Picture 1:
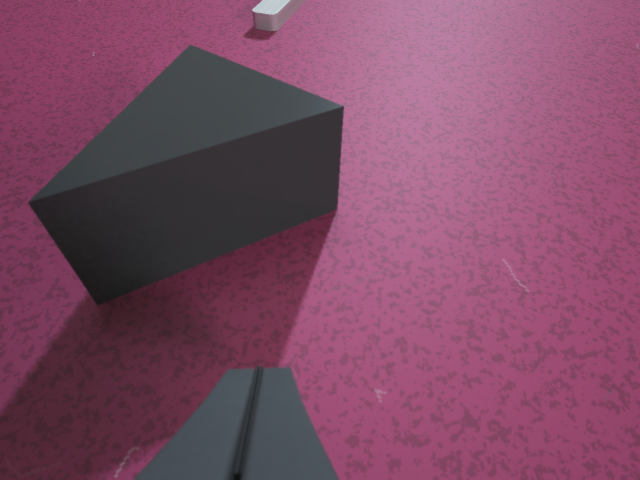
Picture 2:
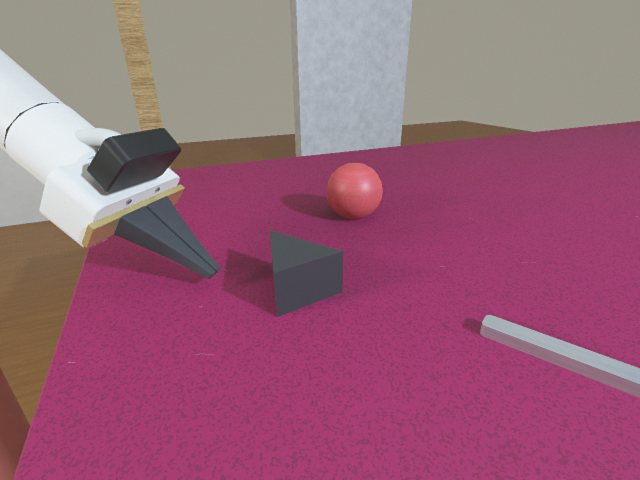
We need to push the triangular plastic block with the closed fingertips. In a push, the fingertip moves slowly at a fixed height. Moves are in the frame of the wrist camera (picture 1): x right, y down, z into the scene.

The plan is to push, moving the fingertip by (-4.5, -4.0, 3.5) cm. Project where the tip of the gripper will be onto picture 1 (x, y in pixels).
(126, 211)

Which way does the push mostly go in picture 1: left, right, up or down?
up

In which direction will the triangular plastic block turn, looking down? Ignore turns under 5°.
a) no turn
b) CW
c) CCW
b
